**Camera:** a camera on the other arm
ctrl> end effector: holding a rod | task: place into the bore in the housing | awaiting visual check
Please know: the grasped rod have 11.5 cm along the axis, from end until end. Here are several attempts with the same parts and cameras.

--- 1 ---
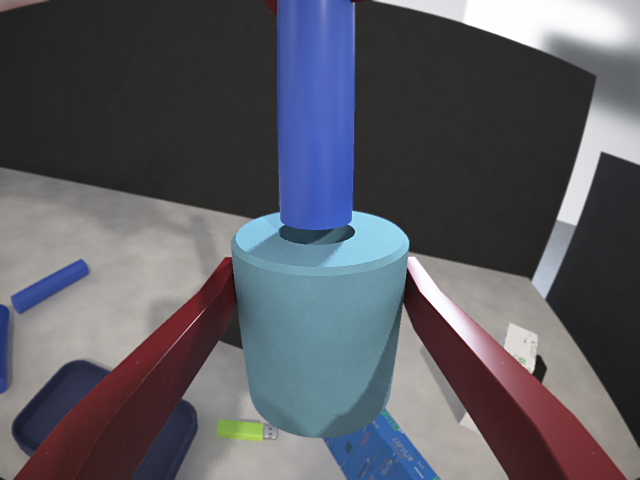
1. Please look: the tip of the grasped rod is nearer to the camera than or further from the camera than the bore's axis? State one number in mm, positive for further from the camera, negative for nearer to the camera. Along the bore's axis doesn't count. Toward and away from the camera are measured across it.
-0.1
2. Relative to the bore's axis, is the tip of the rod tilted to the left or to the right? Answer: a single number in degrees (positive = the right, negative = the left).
0.0
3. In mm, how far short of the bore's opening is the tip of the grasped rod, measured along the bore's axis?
4.5 mm

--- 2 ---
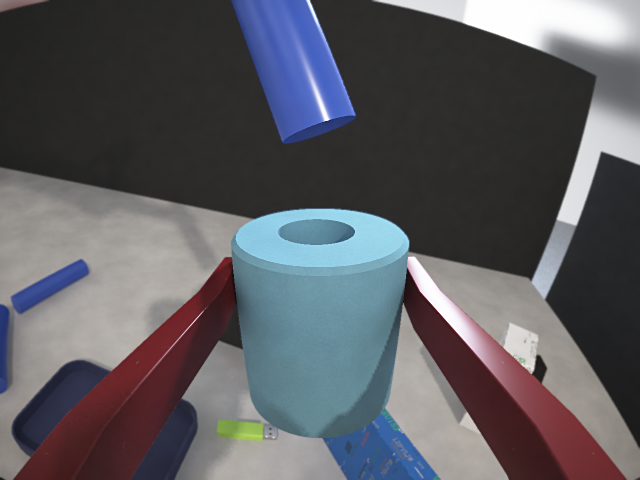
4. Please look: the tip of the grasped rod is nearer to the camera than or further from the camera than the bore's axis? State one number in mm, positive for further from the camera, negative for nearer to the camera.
-2.4
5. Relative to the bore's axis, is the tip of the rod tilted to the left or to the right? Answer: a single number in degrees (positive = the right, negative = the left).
19.6
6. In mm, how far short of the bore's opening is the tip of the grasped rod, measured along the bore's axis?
34.1 mm

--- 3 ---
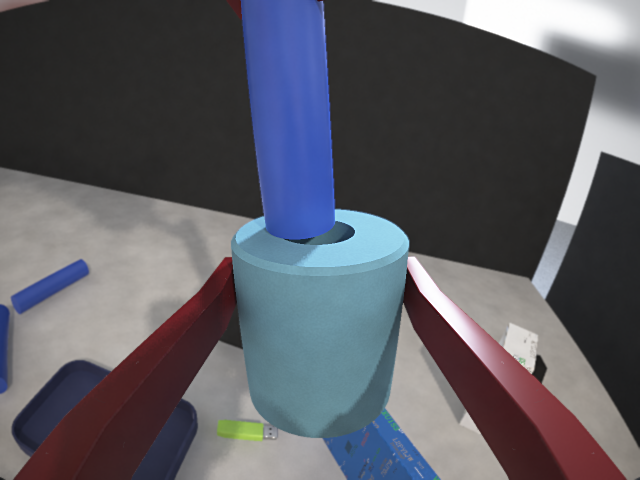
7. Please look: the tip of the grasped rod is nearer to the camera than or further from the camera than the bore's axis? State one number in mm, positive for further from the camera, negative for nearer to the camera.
3.0
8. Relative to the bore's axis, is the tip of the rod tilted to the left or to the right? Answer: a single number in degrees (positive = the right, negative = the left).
3.7
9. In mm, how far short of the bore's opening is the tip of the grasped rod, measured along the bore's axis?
1.9 mm

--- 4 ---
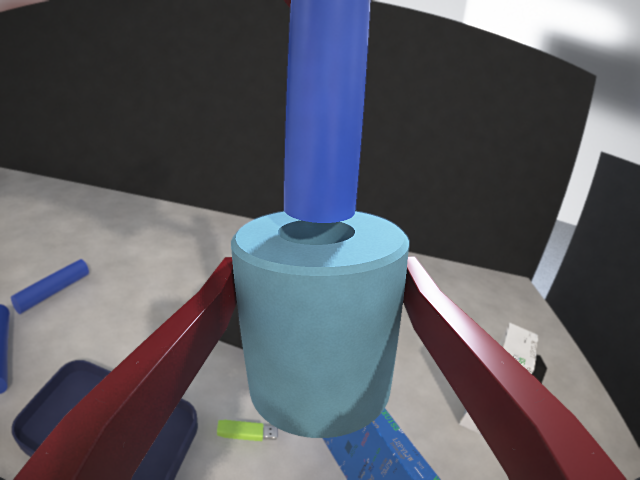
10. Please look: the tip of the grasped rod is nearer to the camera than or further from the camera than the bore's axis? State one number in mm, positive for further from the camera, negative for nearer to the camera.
1.6
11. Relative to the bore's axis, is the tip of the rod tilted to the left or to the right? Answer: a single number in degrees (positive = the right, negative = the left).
-2.8
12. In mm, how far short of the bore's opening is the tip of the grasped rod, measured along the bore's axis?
7.0 mm

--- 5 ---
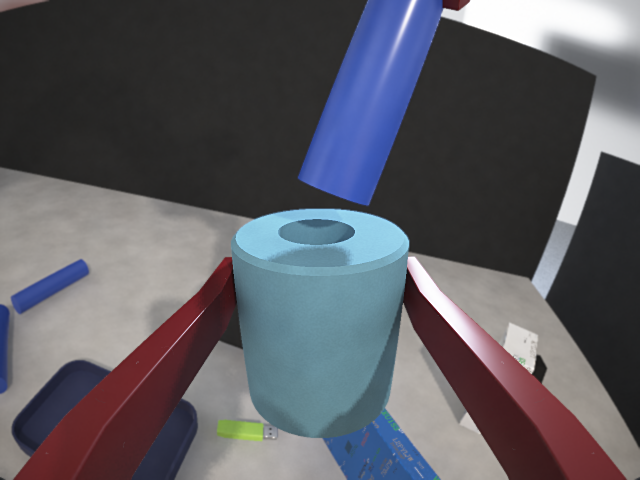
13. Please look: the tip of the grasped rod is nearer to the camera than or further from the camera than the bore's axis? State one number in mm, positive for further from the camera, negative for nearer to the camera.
-3.7
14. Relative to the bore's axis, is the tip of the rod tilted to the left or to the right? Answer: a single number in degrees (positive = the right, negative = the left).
-20.6
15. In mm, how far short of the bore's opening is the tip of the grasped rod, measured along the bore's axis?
14.7 mm

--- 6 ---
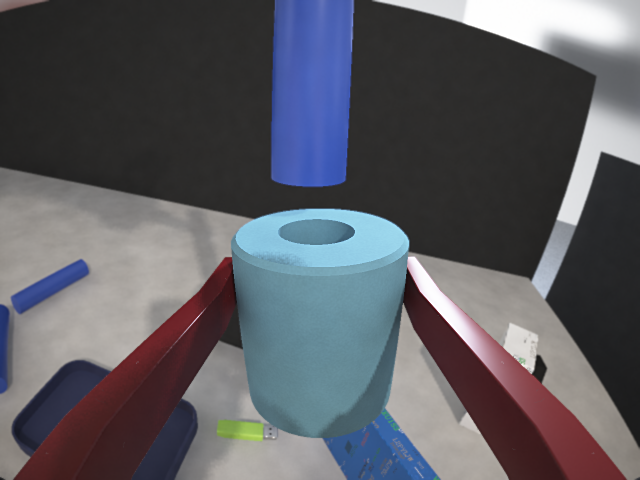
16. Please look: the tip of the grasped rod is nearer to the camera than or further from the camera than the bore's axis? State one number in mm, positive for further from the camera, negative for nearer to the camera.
0.1
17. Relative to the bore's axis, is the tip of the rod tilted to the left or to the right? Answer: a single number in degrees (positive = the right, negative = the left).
-2.0
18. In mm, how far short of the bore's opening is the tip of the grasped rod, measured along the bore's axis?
18.3 mm

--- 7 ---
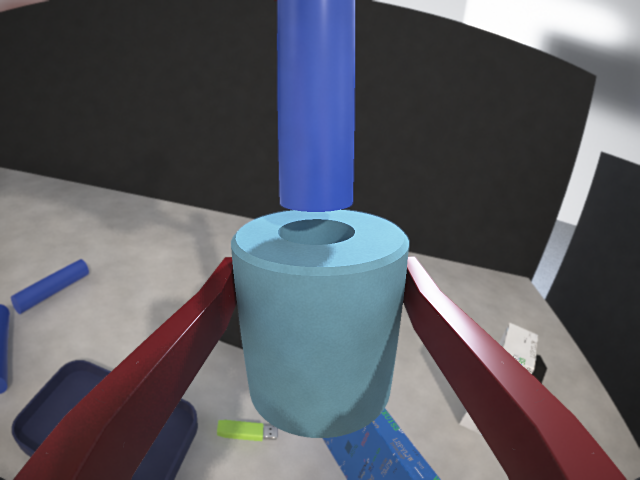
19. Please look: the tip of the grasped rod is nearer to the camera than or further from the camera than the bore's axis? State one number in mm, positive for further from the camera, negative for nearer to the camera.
0.0
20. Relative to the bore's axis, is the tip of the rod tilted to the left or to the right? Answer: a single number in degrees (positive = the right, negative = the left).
0.0
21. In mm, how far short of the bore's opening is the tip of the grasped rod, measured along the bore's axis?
10.2 mm

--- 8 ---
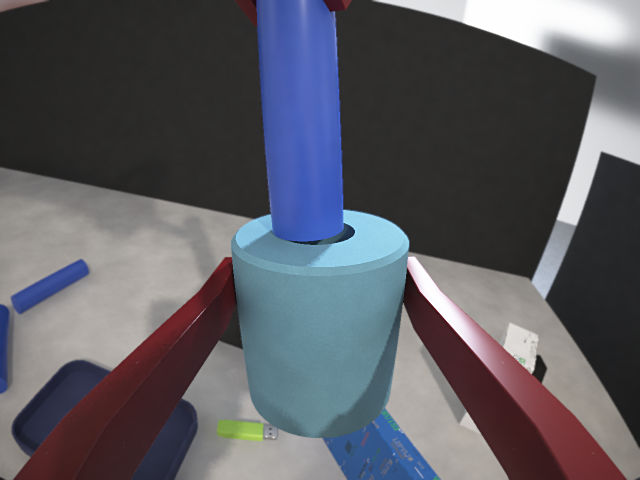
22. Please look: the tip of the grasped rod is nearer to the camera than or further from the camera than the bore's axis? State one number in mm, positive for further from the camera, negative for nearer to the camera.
0.0
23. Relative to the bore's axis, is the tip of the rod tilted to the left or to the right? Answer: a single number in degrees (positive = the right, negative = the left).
2.8
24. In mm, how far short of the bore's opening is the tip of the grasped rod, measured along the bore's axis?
0.9 mm
